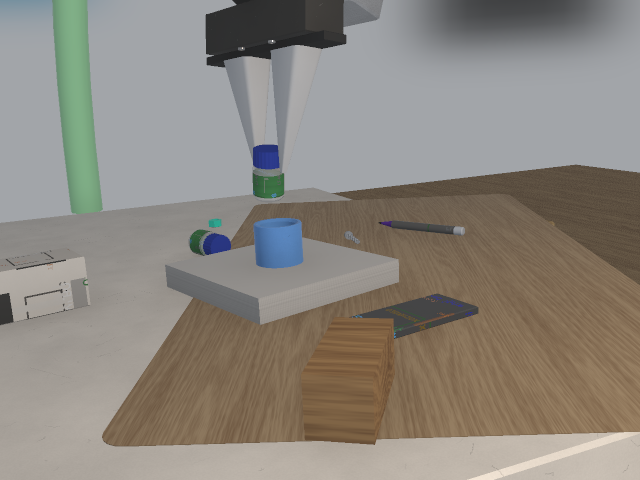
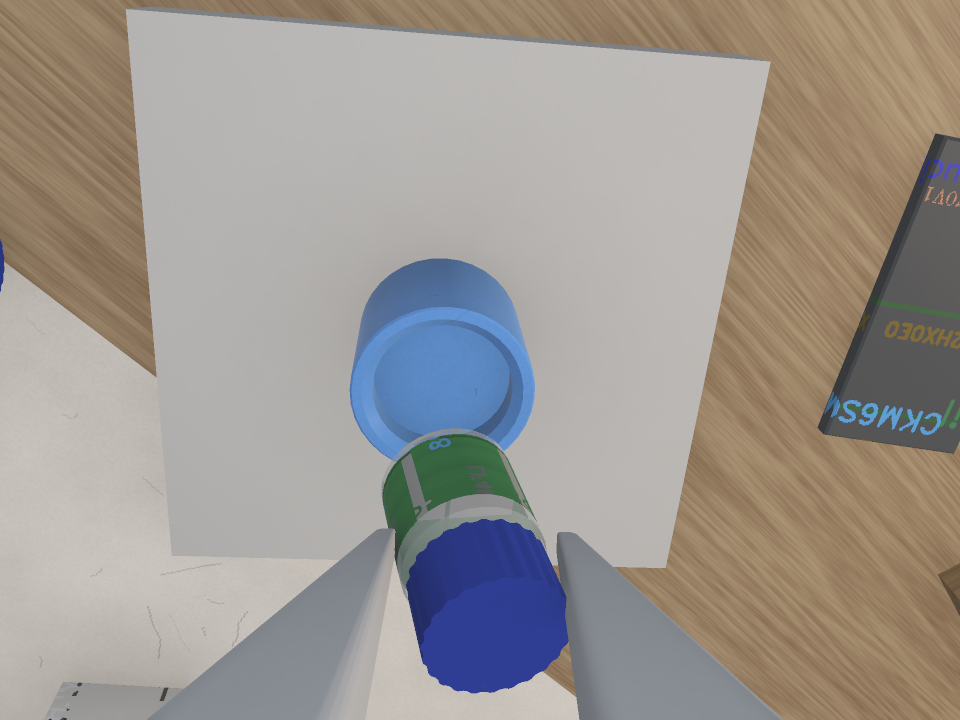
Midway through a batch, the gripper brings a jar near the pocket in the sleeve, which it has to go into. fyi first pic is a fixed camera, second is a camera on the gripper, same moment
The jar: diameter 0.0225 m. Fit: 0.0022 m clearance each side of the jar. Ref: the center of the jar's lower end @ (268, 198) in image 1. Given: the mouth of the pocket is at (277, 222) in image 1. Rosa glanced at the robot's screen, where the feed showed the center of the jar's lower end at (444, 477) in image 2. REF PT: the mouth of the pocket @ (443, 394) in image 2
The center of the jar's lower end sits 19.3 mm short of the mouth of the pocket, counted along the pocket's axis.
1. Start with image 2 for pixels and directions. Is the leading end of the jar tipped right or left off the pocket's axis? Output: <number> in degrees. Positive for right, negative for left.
-9.7

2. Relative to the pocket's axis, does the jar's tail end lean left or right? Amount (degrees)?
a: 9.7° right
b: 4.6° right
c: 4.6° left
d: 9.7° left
a

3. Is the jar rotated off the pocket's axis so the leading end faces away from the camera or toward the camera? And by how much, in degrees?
Toward, 4.8°

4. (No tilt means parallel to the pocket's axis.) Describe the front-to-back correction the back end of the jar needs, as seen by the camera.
Leaning toward the camera

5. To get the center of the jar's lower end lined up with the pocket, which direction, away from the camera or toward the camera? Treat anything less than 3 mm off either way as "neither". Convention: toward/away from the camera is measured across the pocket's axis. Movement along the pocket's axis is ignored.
Toward
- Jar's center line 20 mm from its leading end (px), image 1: (268, 171)
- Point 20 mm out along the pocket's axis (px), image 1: (275, 195)
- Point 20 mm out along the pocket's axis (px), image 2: (445, 447)
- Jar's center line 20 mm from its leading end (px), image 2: (470, 554)
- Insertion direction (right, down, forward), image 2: [-0.06, -0.41, 0.91]
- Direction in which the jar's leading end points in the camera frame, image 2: [-0.23, -0.47, 0.85]
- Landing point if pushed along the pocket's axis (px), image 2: (442, 423)
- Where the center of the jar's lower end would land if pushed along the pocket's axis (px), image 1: (270, 224)
